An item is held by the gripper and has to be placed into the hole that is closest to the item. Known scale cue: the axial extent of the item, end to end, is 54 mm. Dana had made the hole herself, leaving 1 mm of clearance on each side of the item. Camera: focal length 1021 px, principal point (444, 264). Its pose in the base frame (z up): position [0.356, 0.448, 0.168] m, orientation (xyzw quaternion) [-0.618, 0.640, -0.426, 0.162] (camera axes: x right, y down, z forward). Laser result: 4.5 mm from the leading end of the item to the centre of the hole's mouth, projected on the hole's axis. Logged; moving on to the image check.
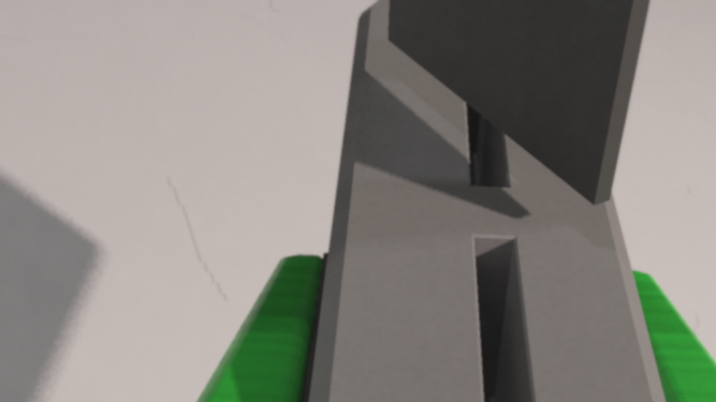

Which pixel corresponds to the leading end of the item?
(486, 112)

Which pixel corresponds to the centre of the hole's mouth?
(481, 91)

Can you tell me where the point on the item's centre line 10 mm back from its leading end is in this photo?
(495, 28)

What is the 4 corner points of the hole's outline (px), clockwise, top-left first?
(461, 19), (489, 20), (508, 186), (471, 184)

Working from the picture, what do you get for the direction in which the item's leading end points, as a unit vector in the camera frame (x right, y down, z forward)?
[-0.07, 0.79, 0.61]

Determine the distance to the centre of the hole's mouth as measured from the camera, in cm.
12.8 cm

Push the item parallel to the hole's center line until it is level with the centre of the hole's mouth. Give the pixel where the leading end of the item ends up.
(482, 147)

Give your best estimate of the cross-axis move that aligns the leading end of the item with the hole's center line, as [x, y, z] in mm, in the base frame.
[13.0, -2.9, 0.0]

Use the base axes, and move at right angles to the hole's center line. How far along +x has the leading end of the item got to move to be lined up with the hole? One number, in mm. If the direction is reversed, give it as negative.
13.0

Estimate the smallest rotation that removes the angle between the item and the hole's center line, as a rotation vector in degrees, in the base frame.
[0, 0, 0]

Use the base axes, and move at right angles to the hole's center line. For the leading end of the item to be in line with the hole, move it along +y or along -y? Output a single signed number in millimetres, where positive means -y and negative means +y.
2.9

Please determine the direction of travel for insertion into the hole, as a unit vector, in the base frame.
[-0.06, -0.25, -0.97]

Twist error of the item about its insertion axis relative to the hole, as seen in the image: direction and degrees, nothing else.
counterclockwise 32°

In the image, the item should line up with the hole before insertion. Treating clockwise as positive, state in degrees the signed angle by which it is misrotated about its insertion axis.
-32°

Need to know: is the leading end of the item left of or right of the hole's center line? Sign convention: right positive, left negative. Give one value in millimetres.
0.8

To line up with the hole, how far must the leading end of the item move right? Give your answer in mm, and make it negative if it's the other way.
-0.8

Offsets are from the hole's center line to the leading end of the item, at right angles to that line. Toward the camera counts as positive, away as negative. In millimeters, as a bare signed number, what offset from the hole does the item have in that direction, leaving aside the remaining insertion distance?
13.3

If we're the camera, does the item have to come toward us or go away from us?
away from us
